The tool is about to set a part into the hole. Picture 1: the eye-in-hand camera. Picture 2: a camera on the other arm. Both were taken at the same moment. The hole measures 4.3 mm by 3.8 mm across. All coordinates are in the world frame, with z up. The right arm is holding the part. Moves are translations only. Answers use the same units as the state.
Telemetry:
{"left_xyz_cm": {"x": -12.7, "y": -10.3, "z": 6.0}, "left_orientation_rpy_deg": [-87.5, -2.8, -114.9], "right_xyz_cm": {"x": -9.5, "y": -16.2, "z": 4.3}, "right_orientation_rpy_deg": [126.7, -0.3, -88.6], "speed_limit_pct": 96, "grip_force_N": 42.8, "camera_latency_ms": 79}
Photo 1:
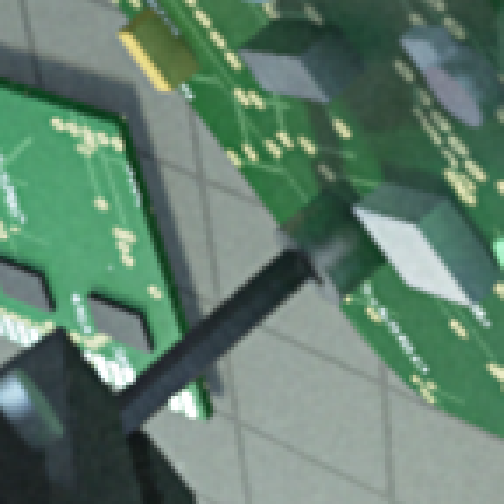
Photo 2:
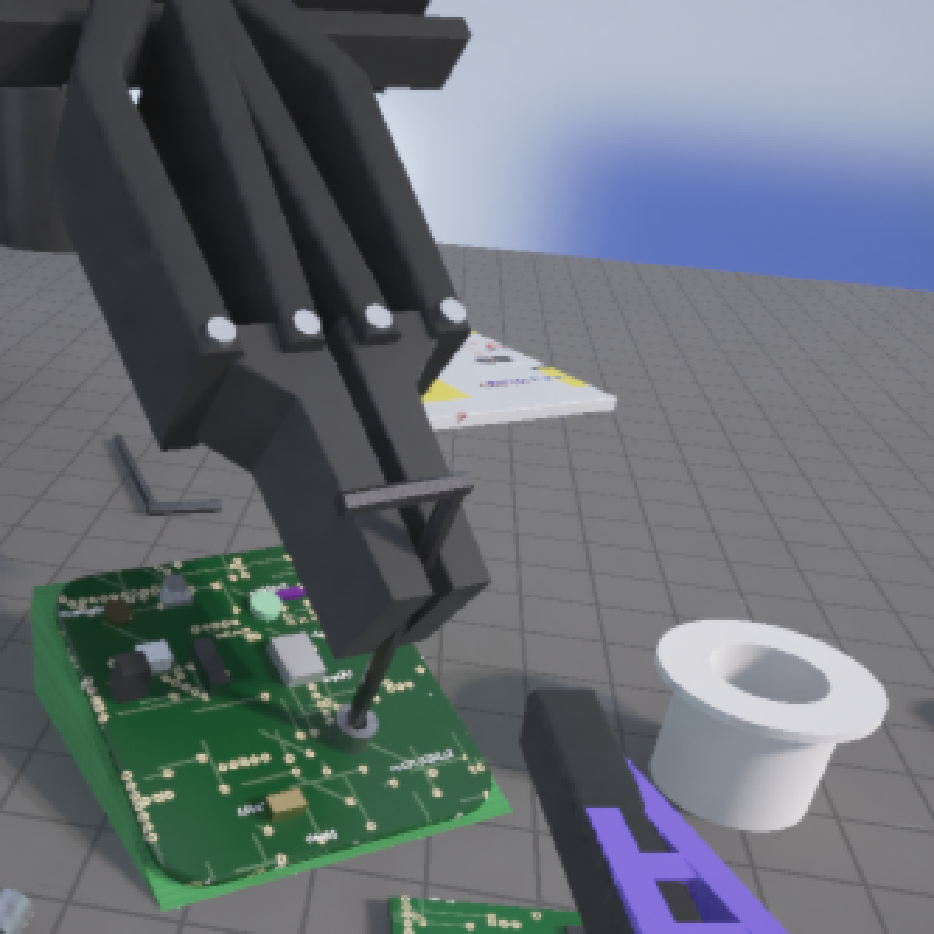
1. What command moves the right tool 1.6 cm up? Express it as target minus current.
{"x": 0.0, "y": 0.0, "z": 1.6}
